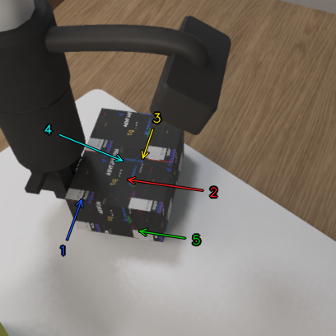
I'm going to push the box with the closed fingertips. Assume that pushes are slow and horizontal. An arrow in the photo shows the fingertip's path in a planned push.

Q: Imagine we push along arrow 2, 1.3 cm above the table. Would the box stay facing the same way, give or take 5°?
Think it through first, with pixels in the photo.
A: The push goes from [202, 190] to [128, 179].
In the photo, it goes mostly left.
The center of mass is at [131, 173]. Projected to the push's height, it's at [132, 180].
The push's line passes through the center of mass.
Pushing left, through the center of mass, slides it with almost no turn.
Answer: Yes
